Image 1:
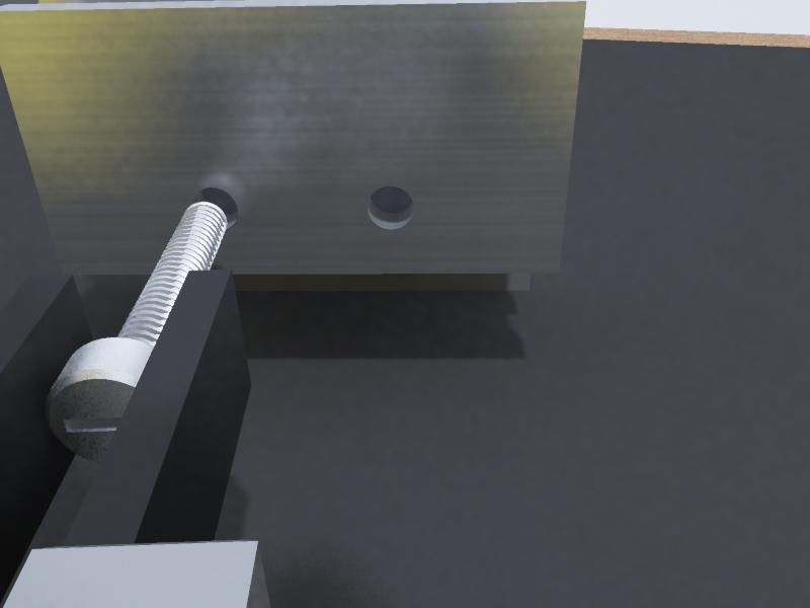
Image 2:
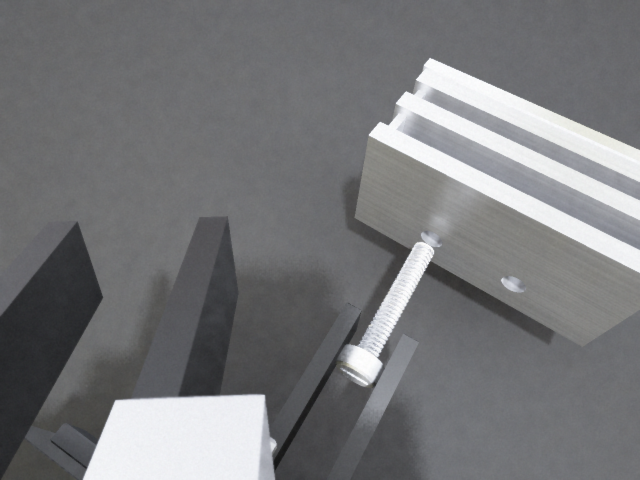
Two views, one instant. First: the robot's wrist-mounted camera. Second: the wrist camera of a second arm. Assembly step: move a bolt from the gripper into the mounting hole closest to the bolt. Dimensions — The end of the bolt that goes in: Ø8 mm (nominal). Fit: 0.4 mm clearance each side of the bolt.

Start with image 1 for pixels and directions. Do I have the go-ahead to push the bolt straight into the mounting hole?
No. Swing the bolt's back end 3 deg left, pivoting on its tip. Then push it straight in.
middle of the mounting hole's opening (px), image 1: x=214, y=209
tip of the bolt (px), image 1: x=206, y=220
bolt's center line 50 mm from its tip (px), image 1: x=123, y=394
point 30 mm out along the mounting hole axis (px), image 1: x=164, y=286
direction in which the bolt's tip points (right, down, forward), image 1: [-0.03, -0.53, 0.85]
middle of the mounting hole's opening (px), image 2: x=431, y=239
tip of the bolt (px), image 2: x=424, y=248
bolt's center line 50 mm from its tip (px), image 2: x=362, y=361
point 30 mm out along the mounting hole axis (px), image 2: x=392, y=298
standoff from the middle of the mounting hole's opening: 5.4 mm
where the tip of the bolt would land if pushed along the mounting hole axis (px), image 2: x=431, y=238
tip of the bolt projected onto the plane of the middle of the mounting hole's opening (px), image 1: x=213, y=208
